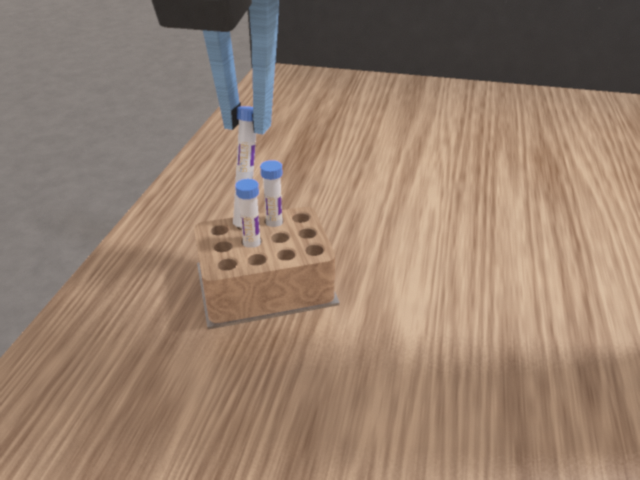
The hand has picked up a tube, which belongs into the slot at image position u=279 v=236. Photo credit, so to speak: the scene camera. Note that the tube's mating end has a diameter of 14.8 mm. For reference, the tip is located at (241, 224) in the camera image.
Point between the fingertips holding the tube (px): (247, 126)
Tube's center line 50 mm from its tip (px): (244, 170)
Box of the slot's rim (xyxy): [270, 231, 288, 242]
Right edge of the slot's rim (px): (288, 236)
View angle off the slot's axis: 53°
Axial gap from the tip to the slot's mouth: 1.9 mm
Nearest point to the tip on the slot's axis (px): (279, 235)
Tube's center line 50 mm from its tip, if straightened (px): (236, 175)
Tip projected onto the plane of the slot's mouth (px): (241, 226)
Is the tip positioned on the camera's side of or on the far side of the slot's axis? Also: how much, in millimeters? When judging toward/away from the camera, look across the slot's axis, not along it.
Far side, 19.8 mm
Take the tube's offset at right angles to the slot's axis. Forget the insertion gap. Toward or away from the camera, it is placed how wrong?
Too far away from the camera
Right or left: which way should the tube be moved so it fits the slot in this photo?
right
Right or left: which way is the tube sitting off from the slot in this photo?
left
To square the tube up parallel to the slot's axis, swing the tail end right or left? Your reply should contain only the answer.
Left
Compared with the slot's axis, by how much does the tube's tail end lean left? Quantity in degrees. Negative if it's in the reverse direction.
-8
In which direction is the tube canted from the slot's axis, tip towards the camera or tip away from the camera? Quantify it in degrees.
Towards, 13°
